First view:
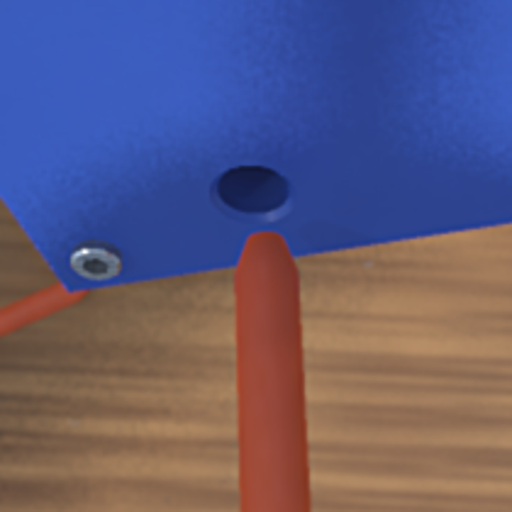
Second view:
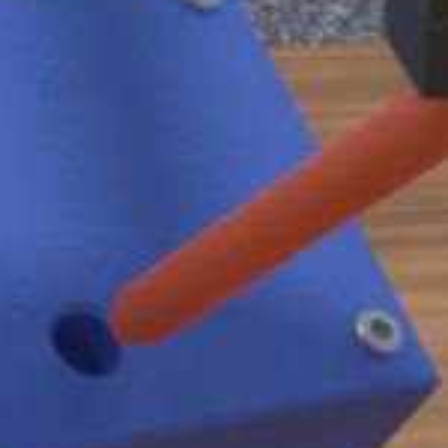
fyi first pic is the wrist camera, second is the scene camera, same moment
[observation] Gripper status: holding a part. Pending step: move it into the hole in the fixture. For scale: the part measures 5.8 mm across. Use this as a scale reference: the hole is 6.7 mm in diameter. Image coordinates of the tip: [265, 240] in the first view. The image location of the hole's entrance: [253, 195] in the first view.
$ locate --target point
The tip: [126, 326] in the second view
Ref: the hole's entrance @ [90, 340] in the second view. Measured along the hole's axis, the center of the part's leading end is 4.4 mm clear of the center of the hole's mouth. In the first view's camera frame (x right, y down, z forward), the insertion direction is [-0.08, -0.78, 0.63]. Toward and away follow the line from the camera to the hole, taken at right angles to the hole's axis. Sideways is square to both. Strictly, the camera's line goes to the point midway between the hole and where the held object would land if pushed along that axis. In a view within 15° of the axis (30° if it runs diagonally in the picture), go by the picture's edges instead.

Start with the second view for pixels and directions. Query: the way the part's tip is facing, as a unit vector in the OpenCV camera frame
[-0.46, 0.33, 0.82]

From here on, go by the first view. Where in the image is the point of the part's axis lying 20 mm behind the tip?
[273, 449]

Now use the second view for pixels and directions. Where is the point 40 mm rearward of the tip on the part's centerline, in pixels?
[382, 155]

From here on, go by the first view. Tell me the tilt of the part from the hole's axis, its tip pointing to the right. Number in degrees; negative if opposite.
-5

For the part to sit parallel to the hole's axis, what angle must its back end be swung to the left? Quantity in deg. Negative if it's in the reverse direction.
5

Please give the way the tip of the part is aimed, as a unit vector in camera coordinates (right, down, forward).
[-0.12, -0.90, 0.43]

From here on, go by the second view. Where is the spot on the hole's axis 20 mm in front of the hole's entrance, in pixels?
[185, 211]

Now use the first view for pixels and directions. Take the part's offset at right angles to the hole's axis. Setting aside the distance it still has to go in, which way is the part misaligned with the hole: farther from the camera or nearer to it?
Farther

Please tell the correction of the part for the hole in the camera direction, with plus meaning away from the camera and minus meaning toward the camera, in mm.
-1.2 mm

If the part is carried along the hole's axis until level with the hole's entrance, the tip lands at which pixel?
[267, 204]

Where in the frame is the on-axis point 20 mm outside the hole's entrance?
[242, 373]

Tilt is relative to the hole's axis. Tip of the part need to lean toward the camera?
No

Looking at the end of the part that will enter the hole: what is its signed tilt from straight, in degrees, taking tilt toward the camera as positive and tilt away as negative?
13°

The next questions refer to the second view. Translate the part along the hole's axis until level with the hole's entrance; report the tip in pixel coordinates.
[105, 353]

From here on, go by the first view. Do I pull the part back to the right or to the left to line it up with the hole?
left
